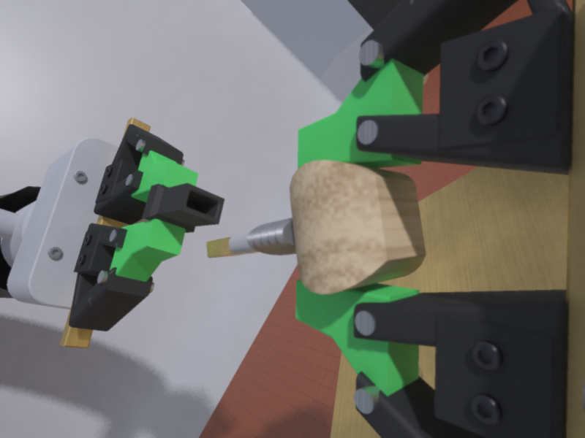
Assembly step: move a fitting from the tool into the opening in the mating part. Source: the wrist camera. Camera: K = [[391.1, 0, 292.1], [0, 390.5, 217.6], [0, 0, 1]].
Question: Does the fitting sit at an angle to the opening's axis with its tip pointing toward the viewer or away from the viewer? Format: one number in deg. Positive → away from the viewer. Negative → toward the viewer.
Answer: -2

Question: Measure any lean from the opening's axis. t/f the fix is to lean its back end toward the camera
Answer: true

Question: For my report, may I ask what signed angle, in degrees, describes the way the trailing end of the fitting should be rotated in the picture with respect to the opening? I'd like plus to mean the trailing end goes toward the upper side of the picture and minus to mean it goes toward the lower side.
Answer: -5°

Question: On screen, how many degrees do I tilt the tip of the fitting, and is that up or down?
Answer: 5°, up

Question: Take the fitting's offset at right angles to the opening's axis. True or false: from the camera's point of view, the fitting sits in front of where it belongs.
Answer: False

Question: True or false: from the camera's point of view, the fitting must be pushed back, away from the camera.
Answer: False

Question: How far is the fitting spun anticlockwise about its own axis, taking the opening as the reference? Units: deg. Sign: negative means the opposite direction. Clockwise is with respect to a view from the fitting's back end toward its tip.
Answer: 19

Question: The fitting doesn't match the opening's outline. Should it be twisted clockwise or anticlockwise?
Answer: clockwise

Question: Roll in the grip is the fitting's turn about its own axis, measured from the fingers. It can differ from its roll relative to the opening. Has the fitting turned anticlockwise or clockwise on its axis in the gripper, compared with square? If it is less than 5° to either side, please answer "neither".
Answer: neither

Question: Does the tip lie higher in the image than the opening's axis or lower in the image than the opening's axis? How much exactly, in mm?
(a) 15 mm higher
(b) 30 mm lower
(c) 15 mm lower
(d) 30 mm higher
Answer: c

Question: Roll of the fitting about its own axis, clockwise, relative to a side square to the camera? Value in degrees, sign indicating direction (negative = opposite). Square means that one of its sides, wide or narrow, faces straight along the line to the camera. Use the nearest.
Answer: 5
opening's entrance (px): (203, 204)
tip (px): (220, 248)
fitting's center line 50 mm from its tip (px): (353, 226)
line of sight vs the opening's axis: 33°

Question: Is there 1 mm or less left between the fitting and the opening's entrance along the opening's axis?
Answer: no
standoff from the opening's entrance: 5 mm
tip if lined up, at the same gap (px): (212, 202)
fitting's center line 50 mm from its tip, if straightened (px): (352, 245)
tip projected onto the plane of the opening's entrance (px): (211, 249)
